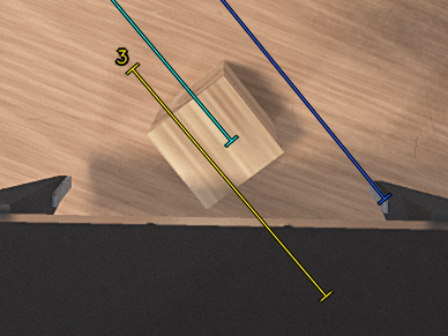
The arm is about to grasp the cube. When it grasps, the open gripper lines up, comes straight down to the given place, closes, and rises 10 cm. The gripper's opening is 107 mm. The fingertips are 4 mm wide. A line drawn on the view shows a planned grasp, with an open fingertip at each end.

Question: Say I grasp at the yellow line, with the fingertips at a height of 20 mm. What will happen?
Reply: It's held firmly, and lifts cleanly.
